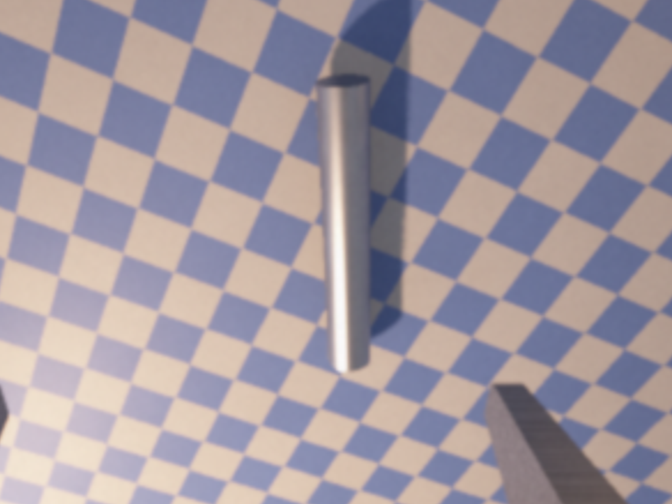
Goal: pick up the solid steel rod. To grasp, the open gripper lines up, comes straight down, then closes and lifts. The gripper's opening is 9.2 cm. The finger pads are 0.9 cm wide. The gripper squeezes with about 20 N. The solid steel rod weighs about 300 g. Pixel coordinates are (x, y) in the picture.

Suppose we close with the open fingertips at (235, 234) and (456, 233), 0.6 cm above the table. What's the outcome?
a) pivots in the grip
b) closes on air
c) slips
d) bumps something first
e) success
e
